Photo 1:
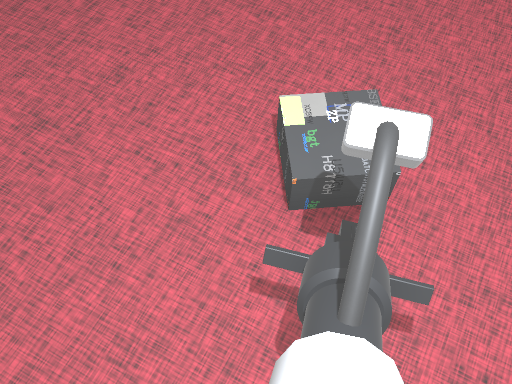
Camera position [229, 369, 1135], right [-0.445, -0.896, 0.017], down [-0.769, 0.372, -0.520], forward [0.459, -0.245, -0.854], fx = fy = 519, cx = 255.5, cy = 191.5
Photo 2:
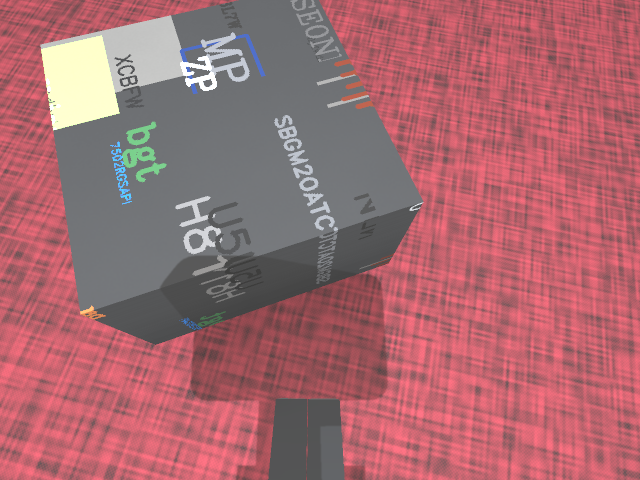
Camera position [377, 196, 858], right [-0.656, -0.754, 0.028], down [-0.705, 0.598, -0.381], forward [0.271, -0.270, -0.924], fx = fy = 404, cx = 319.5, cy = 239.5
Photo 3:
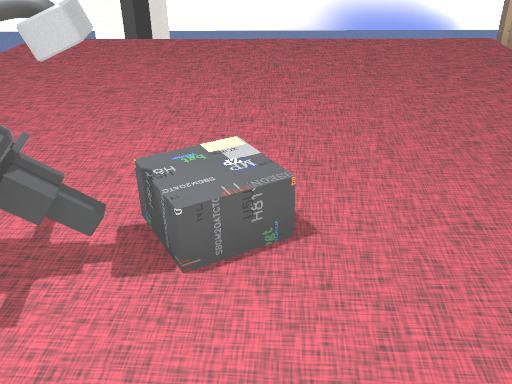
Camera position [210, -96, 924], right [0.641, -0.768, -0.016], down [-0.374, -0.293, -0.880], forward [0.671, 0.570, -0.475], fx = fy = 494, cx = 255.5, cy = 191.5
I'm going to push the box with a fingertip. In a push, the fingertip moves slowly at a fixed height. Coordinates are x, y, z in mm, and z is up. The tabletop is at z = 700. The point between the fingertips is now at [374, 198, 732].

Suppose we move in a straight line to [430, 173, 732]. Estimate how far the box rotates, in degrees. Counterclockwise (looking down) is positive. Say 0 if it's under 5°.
0

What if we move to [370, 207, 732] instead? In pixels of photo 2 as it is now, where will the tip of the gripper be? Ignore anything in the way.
[293, 457]

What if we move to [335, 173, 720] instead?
[455, 467]
